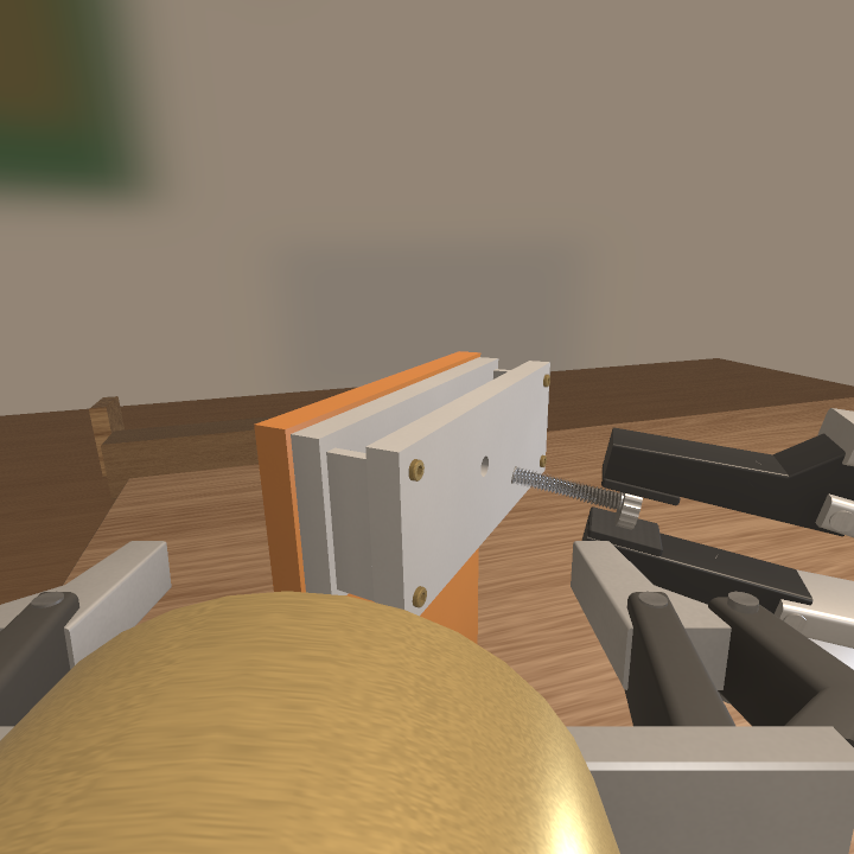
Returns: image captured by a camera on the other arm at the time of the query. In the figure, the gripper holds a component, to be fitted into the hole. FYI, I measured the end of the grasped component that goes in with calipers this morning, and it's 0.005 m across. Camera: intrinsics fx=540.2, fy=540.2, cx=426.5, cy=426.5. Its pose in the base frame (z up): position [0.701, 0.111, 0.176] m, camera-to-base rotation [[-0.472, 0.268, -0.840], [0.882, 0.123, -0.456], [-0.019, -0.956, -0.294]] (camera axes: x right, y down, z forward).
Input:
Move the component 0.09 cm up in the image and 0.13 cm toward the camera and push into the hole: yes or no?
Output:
No. Tilt the component's tail end 4.8° up in the image and 13.2° toward the camera, pivoting on its tip. Then make that move, and slide it straight in.
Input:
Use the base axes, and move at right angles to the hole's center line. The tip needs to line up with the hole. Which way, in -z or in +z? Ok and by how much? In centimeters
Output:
+z, 0.13 cm
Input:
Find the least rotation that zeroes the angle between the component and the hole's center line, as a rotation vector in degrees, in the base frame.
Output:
[10, 0, -10]
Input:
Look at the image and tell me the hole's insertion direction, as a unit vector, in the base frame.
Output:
[0.00, -1.00, 0.00]
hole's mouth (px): (484, 466)
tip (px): (513, 474)
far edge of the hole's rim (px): (488, 467)
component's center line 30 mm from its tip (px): (631, 504)
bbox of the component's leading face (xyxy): [511, 465, 515, 483]
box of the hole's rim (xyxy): [480, 456, 488, 476]
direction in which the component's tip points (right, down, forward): [-0.94, -0.23, 0.25]
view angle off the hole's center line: 69.5°
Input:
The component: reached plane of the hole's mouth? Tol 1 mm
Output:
no
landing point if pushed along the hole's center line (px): (486, 469)
